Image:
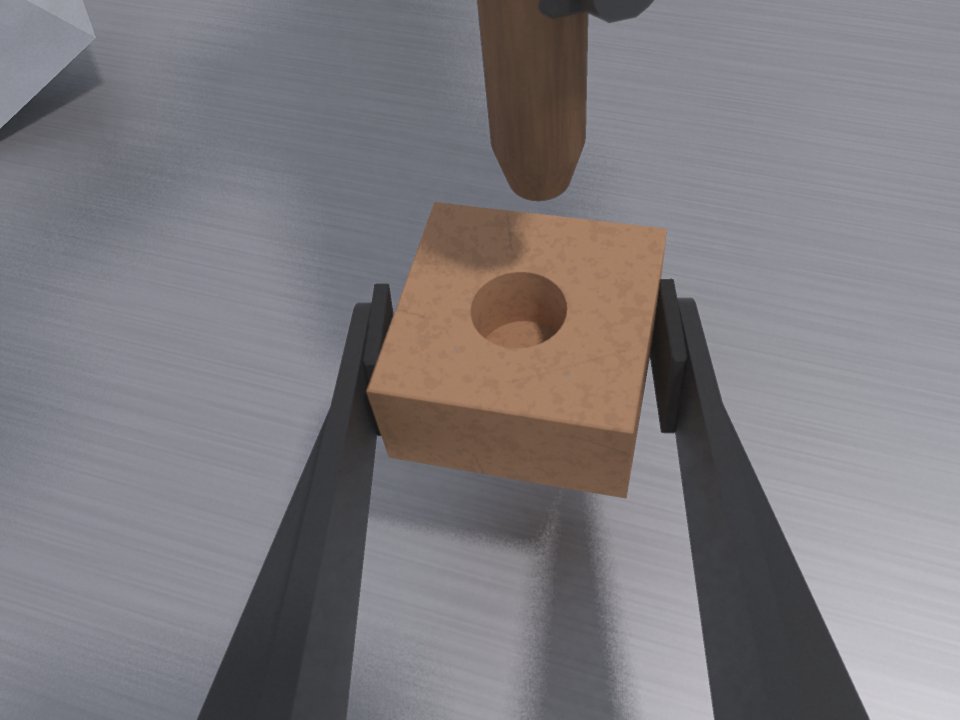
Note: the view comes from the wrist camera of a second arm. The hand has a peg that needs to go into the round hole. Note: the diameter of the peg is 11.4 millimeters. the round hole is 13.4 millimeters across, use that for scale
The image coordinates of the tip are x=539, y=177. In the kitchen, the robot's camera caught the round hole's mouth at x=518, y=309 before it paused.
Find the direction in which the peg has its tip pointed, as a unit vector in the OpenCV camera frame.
[0.08, 0.53, 0.84]
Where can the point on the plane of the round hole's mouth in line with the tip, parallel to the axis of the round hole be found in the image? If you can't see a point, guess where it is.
x=543, y=271
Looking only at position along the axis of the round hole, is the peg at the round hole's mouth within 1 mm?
no
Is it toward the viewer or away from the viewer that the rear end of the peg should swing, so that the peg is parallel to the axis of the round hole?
away
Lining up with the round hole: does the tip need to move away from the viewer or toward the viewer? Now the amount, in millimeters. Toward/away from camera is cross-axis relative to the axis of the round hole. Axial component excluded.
6 mm toward
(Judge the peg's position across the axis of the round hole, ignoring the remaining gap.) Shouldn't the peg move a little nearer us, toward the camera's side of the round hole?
Yes
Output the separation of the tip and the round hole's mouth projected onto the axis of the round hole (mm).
18
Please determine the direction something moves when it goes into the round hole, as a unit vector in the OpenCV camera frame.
[0.08, 0.57, 0.82]
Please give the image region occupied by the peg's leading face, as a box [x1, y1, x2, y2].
[508, 154, 571, 201]
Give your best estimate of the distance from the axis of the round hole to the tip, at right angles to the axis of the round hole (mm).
7
